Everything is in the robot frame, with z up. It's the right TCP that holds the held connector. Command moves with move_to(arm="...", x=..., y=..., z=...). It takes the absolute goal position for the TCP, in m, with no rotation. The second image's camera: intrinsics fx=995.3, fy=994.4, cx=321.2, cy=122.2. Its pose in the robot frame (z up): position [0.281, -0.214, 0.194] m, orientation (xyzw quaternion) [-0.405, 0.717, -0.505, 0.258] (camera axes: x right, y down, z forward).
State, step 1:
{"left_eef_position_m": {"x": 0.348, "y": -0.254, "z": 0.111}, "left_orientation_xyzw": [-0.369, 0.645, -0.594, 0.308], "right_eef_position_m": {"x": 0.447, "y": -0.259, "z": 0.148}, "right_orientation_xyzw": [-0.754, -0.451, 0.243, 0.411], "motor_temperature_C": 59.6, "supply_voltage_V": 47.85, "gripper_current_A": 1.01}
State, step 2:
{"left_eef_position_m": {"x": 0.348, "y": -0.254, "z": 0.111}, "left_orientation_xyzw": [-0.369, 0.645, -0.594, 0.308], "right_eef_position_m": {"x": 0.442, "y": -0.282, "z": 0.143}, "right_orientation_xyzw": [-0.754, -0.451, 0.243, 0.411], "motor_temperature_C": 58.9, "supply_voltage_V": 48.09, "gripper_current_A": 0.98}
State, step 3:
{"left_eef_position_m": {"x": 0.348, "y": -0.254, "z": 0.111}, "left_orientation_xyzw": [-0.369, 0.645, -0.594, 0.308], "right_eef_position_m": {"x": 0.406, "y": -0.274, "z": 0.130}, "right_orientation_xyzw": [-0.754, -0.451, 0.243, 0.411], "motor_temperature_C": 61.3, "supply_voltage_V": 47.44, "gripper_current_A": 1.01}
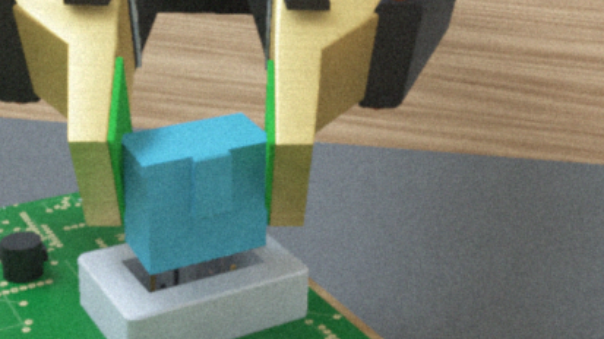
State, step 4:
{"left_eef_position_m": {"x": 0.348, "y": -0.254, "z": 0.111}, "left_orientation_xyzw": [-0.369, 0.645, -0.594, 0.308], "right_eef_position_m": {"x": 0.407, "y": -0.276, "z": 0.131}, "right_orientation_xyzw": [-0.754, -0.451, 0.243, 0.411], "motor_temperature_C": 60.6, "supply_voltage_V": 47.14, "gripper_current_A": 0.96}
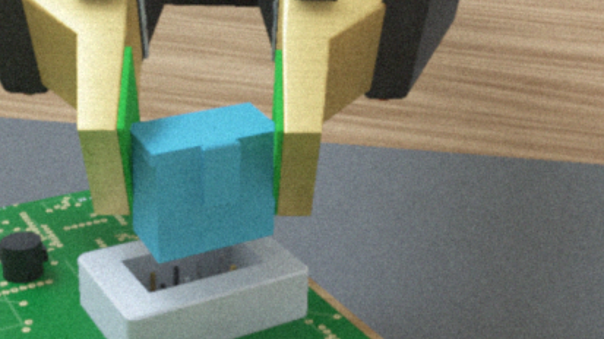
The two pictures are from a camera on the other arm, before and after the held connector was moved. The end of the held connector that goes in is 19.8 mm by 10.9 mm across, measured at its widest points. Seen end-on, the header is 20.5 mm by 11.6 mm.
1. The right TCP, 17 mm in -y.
move_to(arm="right", x=0.407, y=-0.293, z=0.131)
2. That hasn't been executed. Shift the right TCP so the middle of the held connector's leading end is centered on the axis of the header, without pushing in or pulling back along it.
move_to(arm="right", x=0.408, y=-0.274, z=0.131)
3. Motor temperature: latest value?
60.6 C
